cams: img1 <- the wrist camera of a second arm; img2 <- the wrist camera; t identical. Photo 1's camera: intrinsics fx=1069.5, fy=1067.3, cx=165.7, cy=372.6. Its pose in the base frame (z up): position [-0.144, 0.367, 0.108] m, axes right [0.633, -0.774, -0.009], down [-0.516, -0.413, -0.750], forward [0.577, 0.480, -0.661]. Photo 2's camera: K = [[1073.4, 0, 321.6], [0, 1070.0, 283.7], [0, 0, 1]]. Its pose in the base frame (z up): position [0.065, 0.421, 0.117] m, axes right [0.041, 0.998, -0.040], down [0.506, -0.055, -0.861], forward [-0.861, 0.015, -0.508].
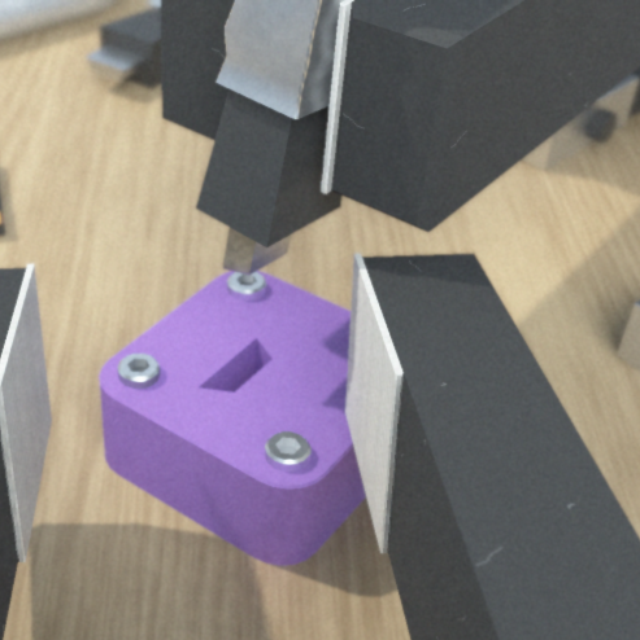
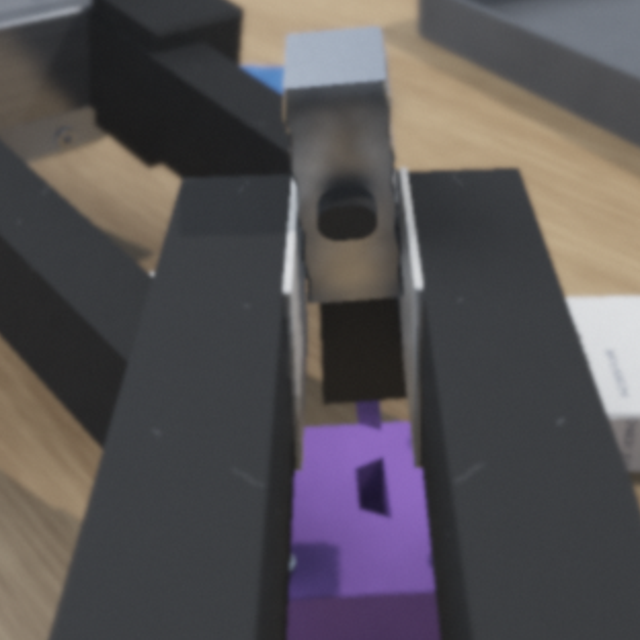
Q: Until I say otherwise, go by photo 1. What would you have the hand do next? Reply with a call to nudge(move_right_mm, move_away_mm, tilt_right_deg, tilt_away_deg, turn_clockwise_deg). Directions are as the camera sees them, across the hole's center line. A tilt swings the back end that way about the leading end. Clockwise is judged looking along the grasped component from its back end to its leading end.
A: nudge(-1.6, -1.7, -7, -3, -3)

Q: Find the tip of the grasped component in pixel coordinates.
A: (259, 259)

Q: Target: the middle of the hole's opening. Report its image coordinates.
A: (240, 368)

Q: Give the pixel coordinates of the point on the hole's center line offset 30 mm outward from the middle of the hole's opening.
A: (250, 177)

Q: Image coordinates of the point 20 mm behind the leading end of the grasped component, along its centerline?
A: (287, 114)

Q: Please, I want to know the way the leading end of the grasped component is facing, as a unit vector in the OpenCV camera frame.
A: [-0.11, 0.77, 0.62]

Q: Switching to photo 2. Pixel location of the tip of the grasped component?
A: (368, 403)

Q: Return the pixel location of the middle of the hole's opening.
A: (372, 487)

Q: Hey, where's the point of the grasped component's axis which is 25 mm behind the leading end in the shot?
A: (353, 254)

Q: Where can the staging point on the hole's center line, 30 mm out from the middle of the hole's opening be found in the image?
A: (368, 313)

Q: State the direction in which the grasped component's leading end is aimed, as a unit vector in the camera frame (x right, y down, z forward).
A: [0.10, 0.79, 0.60]

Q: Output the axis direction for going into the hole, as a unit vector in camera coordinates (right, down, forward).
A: [0.04, 0.86, 0.51]

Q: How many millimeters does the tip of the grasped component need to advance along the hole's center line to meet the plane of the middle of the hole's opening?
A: 17 mm

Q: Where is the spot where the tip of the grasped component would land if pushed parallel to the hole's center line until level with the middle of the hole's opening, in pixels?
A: (371, 498)

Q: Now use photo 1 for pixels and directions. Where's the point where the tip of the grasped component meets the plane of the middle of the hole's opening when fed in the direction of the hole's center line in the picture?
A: (253, 361)
